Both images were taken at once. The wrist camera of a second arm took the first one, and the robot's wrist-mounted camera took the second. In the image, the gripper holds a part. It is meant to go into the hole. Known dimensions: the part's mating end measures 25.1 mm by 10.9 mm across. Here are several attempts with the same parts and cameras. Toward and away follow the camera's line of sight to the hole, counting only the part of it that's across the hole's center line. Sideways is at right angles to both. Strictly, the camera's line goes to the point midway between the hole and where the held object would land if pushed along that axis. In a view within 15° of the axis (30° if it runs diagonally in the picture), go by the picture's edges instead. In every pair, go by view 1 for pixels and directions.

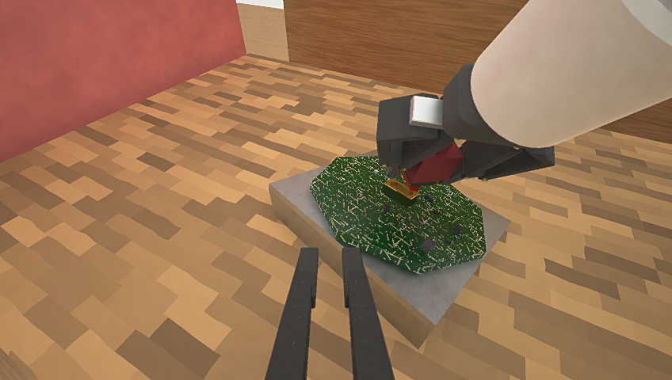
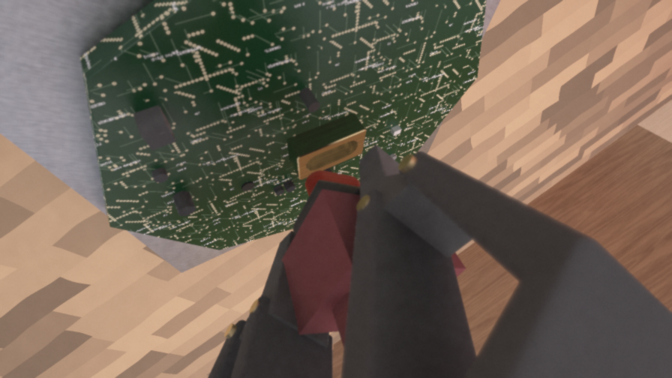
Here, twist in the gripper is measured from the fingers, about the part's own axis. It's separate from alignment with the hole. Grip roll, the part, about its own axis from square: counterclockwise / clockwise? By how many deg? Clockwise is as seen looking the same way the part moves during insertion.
counterclockwise, 14 degrees
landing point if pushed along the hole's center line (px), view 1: (406, 191)

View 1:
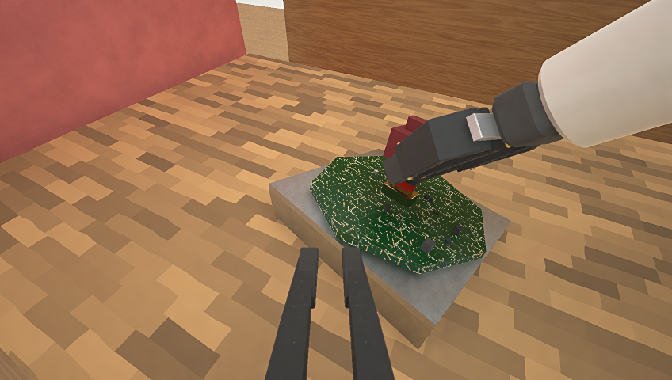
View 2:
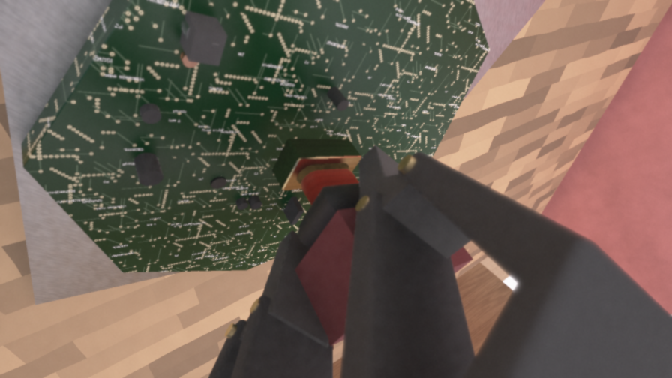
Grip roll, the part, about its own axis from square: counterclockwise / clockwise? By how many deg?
counterclockwise, 16 degrees
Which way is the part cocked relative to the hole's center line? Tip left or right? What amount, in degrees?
0 degrees
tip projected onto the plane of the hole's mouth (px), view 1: (401, 188)

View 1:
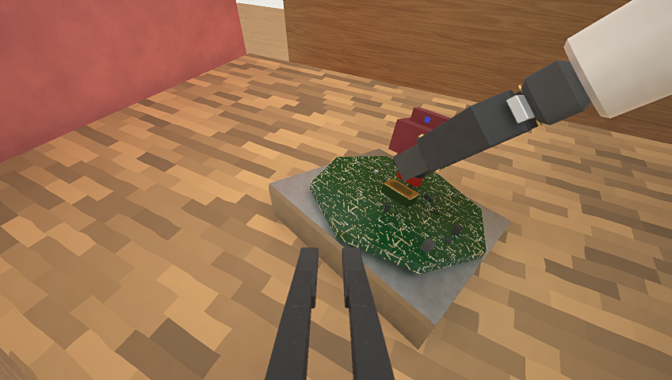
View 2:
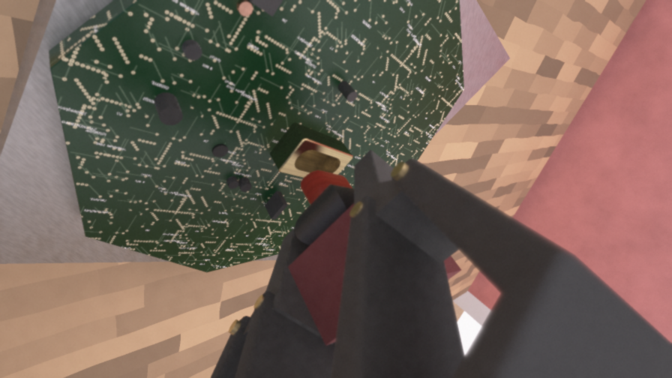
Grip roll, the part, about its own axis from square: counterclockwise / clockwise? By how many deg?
0 degrees
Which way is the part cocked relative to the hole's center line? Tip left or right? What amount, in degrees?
right, 2 degrees
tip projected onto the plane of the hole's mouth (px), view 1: (404, 189)

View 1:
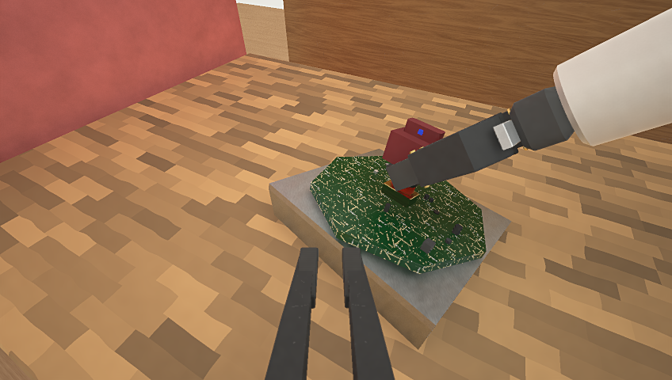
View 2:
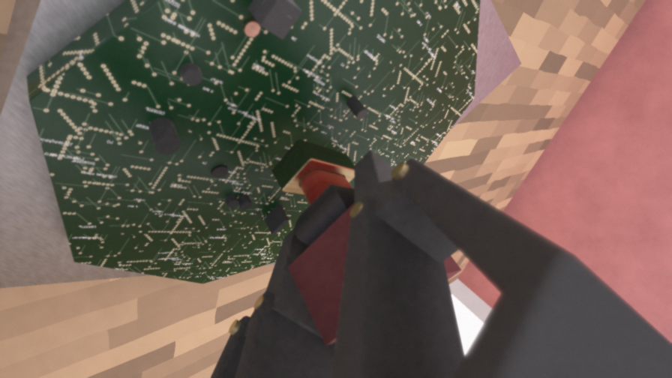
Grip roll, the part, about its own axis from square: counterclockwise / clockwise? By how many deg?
0 degrees
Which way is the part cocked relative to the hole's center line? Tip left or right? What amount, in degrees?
0 degrees
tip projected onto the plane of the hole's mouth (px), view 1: (401, 188)

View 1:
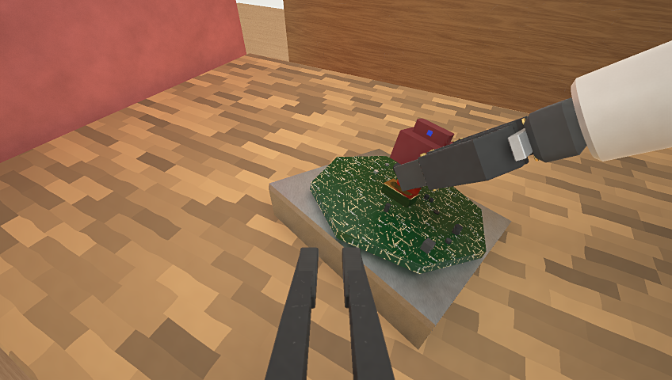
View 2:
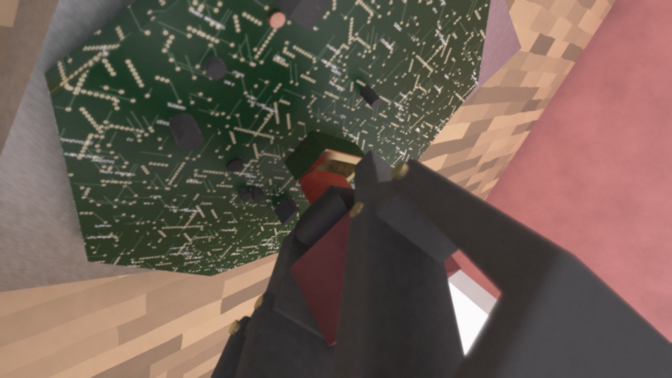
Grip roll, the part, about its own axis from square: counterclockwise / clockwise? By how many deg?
0 degrees
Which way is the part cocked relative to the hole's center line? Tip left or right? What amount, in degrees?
left, 2 degrees
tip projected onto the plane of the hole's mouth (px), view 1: (406, 188)

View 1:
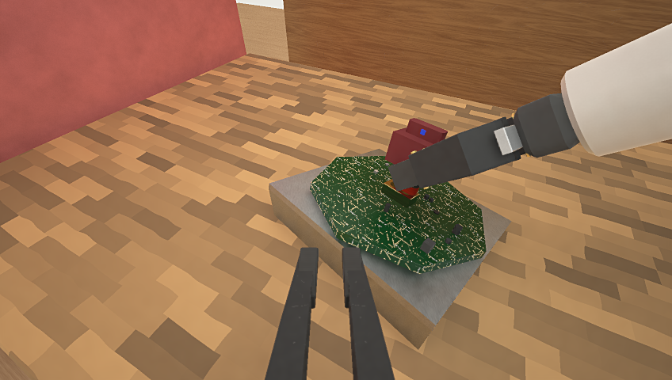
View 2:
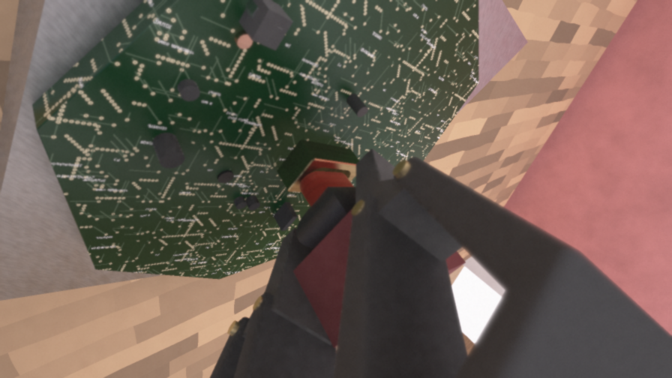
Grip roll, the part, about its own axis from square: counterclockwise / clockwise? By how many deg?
counterclockwise, 5 degrees
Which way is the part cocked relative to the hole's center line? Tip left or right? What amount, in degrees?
right, 2 degrees
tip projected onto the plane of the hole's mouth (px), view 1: (404, 189)
